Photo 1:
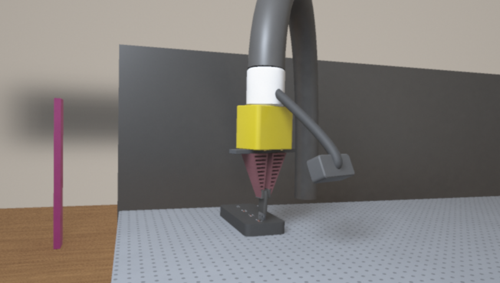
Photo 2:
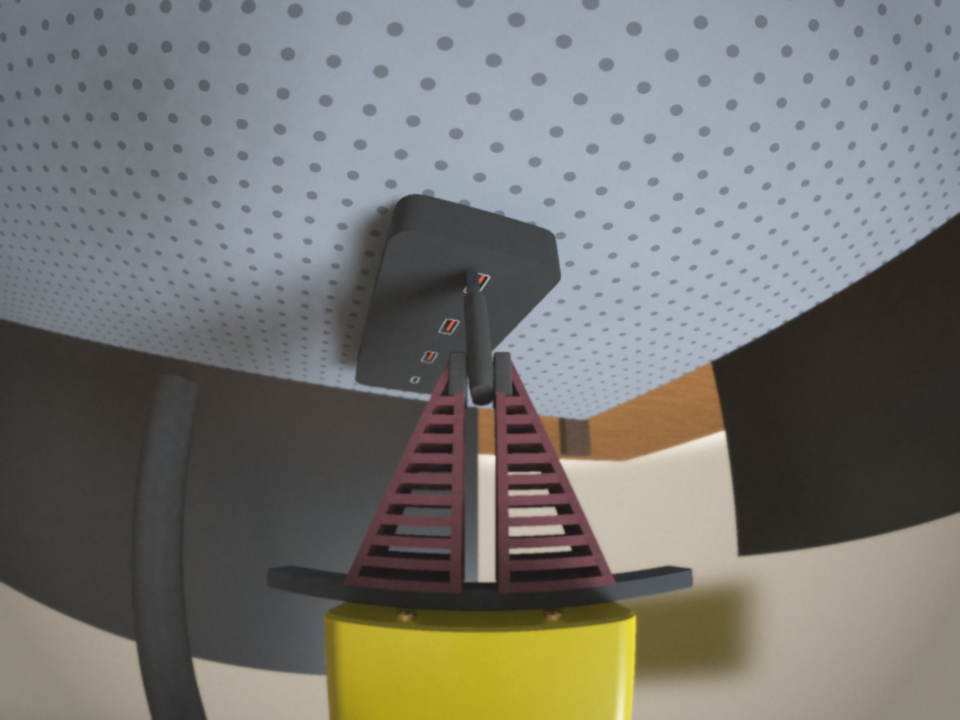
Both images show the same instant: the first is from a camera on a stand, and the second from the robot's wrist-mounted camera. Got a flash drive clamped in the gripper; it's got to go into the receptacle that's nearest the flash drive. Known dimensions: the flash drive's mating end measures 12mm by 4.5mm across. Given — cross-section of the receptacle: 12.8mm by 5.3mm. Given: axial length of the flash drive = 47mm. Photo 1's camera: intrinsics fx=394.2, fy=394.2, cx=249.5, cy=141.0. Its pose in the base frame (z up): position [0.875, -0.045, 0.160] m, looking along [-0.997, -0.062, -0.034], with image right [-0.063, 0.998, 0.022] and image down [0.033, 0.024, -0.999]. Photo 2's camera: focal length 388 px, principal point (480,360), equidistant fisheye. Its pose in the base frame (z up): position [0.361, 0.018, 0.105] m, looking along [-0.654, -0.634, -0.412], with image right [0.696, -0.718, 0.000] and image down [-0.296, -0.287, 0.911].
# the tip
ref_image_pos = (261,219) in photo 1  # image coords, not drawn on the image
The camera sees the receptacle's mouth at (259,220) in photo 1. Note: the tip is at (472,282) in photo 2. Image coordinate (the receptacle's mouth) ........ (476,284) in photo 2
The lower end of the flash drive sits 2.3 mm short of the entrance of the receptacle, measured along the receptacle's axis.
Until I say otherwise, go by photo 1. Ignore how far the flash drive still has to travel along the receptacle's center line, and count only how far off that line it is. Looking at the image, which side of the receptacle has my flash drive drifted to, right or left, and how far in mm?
Right, 4.0 mm
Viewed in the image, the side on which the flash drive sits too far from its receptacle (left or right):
Right
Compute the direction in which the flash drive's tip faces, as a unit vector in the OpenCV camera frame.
[-0.07, 0.98, 0.20]
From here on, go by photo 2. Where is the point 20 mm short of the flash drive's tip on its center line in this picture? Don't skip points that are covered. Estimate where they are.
(476,324)
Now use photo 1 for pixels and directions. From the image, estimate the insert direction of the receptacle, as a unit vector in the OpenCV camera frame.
[-0.02, 1.00, 0.03]
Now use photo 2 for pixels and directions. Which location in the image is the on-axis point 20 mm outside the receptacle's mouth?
(476,329)
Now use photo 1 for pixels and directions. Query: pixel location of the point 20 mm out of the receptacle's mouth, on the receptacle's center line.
(259,207)
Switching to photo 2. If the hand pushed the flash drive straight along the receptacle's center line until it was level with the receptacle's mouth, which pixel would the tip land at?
(472,277)
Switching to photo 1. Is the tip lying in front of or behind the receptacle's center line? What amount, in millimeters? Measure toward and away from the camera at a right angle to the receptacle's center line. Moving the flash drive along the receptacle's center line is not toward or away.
2.3 mm in front
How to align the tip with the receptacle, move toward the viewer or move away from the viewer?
Away
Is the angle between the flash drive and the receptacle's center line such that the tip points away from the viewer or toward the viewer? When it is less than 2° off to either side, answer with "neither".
Away
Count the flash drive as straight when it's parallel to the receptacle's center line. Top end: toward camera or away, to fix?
away
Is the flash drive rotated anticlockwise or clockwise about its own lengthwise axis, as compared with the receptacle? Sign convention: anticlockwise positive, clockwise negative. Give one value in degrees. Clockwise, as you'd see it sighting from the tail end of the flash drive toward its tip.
21
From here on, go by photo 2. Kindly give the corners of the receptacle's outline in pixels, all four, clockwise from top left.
(475,273), (489,276), (476,294), (464,291)
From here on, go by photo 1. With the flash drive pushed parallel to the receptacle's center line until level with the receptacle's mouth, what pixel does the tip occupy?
(261,220)
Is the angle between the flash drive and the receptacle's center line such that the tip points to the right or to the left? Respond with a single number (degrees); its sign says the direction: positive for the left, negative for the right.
3
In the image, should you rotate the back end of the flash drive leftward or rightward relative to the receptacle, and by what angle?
Leftward, 3°
